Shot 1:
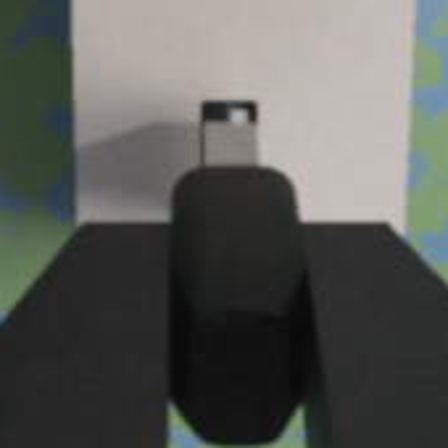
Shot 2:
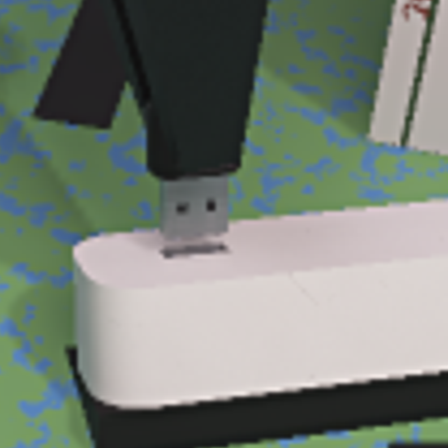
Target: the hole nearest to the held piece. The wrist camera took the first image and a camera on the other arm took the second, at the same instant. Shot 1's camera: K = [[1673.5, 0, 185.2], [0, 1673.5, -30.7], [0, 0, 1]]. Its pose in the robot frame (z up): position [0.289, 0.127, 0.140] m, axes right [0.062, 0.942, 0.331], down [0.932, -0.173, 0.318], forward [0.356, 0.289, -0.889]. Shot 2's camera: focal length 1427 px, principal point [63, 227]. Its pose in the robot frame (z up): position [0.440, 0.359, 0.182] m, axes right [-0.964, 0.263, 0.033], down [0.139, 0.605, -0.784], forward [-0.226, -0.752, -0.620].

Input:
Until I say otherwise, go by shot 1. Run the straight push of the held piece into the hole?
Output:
Yes. It's lined up and straight, so guide it straight in.
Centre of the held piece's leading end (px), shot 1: [229, 185]
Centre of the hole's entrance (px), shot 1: [228, 164]
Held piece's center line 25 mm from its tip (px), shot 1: [237, 344]
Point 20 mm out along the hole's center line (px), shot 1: [234, 281]
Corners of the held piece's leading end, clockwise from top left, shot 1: [203, 121], [256, 121], [254, 246], [202, 246]
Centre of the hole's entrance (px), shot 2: [194, 250]
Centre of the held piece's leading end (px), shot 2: [193, 232]
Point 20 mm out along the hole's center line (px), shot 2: [194, 146]
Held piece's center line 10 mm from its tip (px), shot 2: [193, 180]
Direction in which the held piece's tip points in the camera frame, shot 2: [0.04, 0.94, 0.33]
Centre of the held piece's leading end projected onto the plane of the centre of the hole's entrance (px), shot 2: [193, 250]
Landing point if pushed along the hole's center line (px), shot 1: [228, 166]
